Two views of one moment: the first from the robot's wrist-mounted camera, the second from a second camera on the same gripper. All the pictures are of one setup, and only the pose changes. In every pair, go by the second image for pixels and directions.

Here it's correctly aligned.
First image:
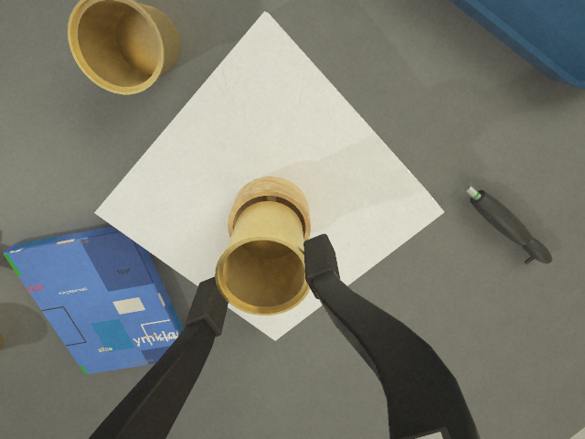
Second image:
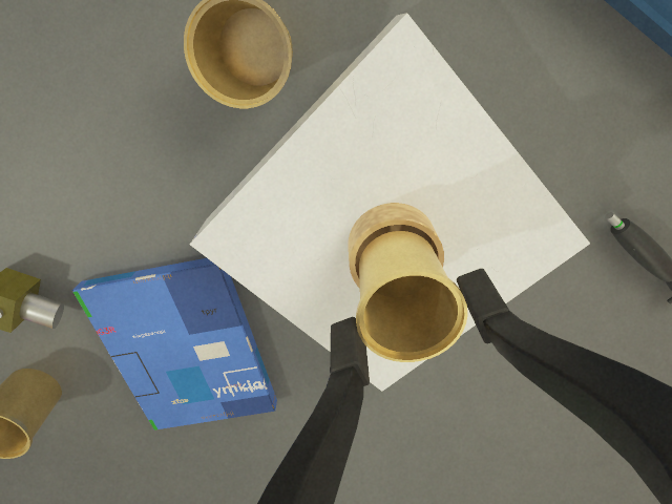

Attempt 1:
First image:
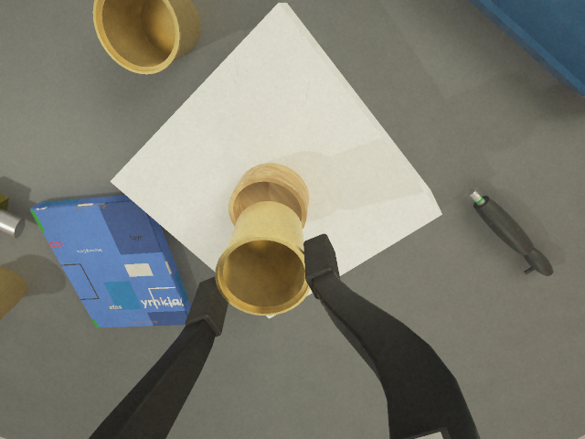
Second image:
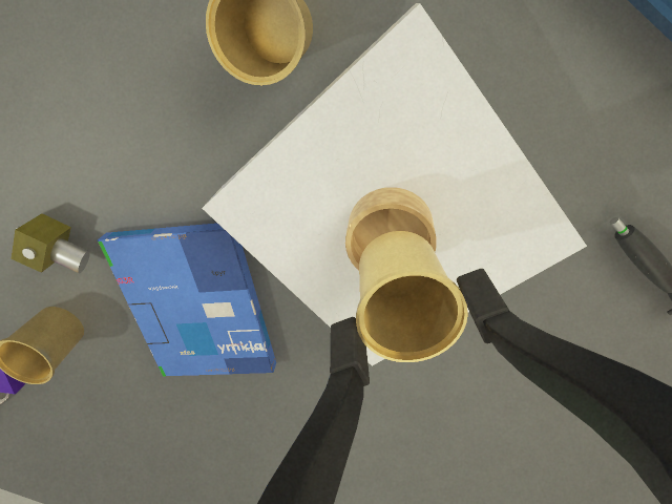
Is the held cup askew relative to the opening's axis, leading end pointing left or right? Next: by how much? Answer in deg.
7 degrees left
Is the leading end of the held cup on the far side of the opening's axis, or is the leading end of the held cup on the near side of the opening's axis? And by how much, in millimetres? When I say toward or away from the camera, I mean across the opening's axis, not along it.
2.0 mm to the far side
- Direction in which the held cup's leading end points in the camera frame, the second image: [-0.02, -0.47, 0.88]

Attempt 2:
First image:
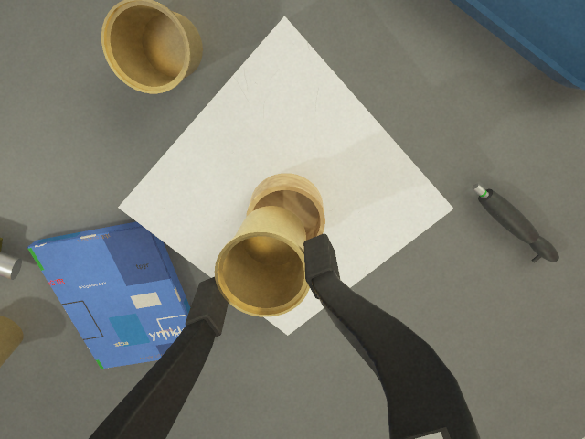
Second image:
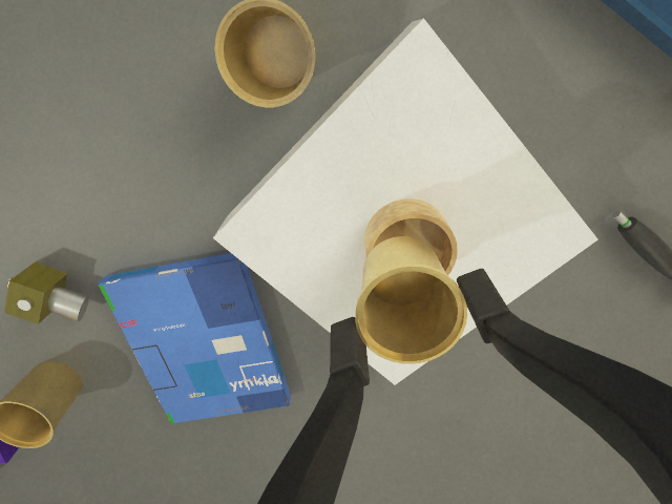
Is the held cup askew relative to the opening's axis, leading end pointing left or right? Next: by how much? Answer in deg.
1 degree right
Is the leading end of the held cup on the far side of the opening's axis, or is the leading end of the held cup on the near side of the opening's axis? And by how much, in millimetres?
0.3 mm to the far side
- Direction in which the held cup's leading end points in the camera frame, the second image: [0.04, -0.37, 0.93]

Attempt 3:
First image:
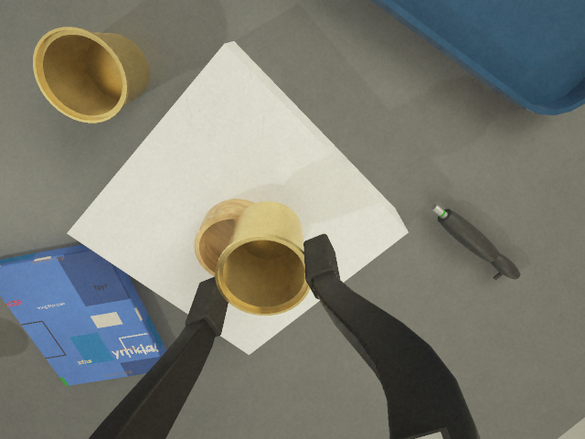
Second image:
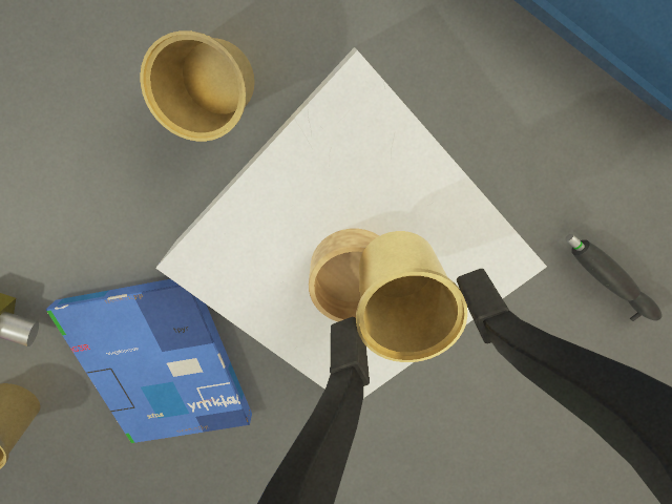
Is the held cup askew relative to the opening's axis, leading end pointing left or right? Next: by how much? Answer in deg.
0 degrees
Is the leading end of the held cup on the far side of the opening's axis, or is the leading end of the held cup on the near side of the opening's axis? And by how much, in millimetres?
8.0 mm to the near side
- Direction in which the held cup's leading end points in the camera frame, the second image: [-0.02, -0.47, 0.88]
